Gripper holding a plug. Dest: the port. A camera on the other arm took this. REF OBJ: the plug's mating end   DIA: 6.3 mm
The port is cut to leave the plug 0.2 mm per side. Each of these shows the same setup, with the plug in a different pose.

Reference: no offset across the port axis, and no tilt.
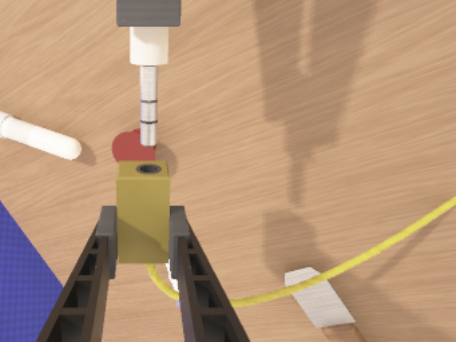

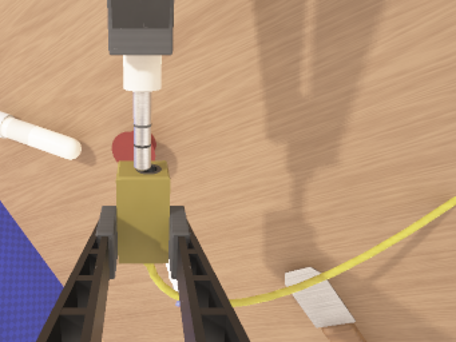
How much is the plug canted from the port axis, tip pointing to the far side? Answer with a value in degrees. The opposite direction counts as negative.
0.0

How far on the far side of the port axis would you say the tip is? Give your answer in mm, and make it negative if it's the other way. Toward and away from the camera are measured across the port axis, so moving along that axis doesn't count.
-3.2
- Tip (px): (142, 168)
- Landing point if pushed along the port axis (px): (142, 172)
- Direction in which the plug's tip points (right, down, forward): [0.00, 0.94, 0.34]

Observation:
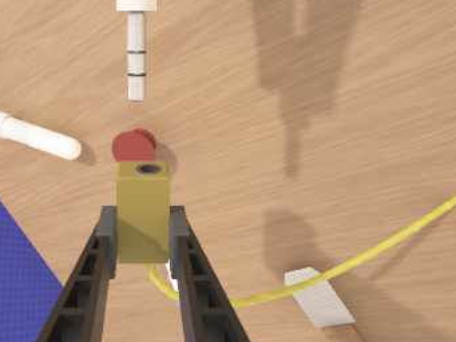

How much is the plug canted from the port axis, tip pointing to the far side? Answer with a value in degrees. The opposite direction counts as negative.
0.0

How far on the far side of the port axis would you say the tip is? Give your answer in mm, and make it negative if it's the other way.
0.1
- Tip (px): (137, 100)
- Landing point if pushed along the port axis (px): (137, 168)
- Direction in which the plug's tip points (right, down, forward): [0.00, 0.94, 0.34]

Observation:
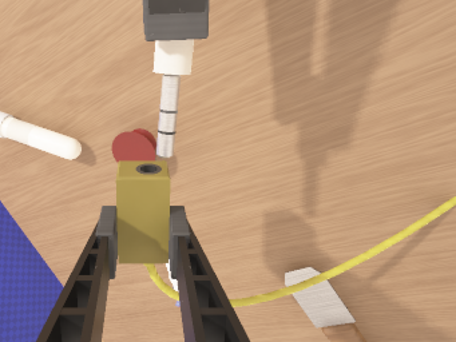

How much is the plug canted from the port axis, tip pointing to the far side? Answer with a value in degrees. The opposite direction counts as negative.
-4.6

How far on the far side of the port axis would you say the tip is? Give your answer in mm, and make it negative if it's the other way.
-3.6
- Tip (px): (164, 156)
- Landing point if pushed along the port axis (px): (164, 173)
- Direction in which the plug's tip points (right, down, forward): [-0.07, 0.96, 0.26]

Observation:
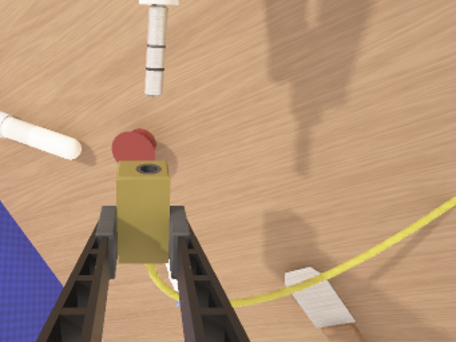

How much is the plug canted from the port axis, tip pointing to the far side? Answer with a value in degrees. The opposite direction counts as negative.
-2.0

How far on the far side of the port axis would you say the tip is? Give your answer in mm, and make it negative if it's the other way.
-0.9
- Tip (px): (153, 96)
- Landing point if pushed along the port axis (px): (152, 170)
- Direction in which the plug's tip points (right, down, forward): [-0.05, 0.95, 0.30]

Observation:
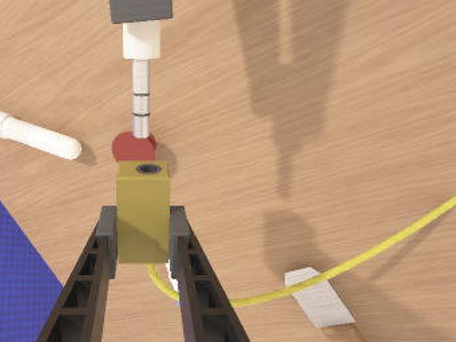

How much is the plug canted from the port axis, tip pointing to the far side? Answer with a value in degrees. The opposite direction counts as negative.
0.0

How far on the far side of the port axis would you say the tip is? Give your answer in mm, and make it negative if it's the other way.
4.8
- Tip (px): (141, 137)
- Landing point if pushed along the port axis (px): (141, 163)
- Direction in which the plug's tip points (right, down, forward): [0.00, 0.94, 0.34]

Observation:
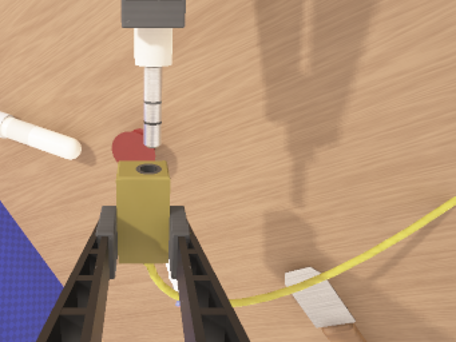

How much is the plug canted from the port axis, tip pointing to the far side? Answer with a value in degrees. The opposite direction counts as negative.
-0.4

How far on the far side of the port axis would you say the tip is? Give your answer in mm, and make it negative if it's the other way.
0.0
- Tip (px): (152, 146)
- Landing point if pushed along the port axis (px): (152, 169)
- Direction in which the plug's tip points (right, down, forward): [0.00, 0.94, 0.33]

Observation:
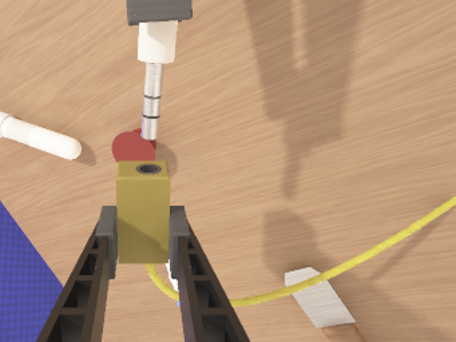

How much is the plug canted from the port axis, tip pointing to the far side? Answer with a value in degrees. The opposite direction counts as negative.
4.0

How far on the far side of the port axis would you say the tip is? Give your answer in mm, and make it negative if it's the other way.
5.0
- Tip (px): (149, 138)
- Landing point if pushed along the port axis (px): (149, 163)
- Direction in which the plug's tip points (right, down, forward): [-0.07, 0.91, 0.40]
